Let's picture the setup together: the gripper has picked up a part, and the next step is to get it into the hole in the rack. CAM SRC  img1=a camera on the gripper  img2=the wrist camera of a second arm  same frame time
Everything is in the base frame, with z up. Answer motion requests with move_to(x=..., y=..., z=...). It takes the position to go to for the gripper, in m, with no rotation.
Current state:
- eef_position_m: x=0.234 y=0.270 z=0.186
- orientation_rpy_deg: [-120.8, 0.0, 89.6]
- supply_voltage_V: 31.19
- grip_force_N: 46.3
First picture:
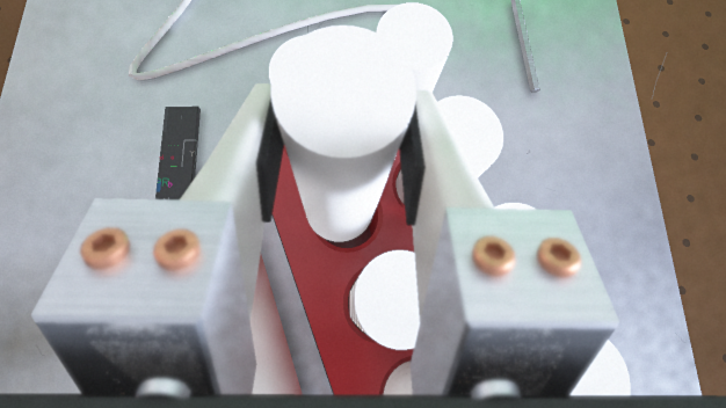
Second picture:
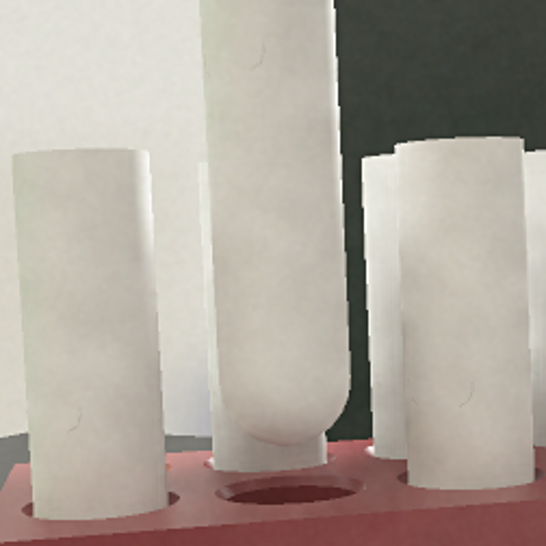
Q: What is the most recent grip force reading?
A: 46.3 N
